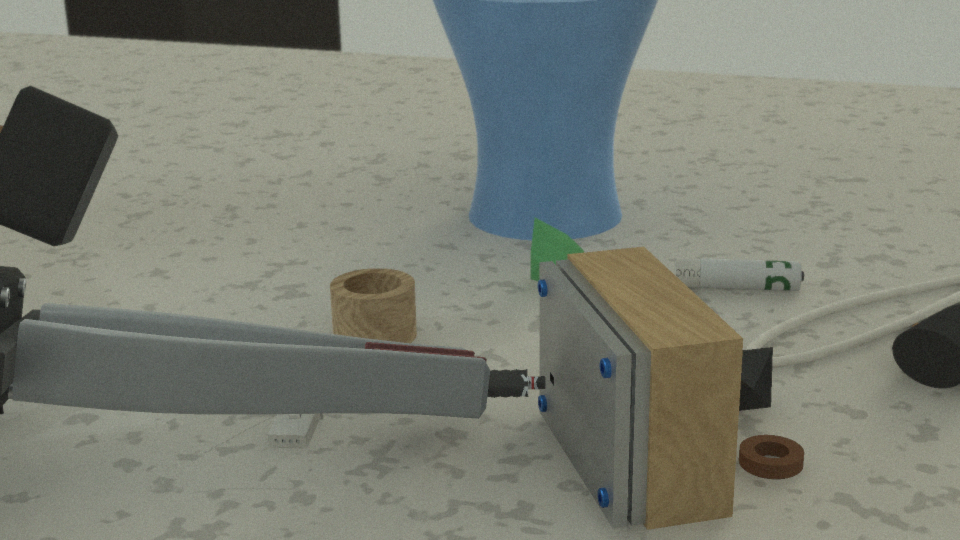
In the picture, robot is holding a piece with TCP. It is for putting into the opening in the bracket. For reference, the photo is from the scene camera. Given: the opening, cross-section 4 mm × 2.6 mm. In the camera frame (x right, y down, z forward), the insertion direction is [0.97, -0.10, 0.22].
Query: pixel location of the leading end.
(545, 382)
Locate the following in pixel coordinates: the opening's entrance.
(551, 378)
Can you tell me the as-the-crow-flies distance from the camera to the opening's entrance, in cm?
35.9 cm
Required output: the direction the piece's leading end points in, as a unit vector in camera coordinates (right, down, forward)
[1.00, -0.02, -0.03]
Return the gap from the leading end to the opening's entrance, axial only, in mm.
2.2
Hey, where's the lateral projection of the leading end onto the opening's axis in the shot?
(544, 379)
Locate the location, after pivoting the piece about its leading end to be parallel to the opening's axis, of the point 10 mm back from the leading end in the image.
(510, 386)
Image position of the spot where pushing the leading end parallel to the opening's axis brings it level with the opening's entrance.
(553, 381)
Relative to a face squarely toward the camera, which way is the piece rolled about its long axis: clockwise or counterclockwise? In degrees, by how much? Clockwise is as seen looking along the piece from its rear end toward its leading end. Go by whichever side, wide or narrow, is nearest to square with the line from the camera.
Can't tell exactly from this view: somewhere between 49.0° clockwise and 12.0° clockwise. A closer look or another angle would help.
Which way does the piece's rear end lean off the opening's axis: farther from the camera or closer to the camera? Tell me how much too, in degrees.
13.4° farther
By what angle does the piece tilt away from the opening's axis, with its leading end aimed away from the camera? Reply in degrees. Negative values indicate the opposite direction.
-13.4
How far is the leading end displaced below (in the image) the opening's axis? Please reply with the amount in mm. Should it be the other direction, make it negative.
0.8
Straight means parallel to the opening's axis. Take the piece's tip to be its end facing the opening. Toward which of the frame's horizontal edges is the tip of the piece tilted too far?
Toward the bottom edge
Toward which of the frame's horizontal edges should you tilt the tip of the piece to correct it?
Toward the top edge
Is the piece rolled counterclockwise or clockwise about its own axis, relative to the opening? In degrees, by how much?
Hard to tell from this view: probably between 30.0° clockwise and 7.0° counterclockwise. A closer look or another angle would help.
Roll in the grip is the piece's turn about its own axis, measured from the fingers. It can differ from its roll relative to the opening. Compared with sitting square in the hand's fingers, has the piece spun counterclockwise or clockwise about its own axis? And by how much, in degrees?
Unclear from this view: probably between 53.0° clockwise and 16.0° clockwise. I'd look again from closer, or from another side.
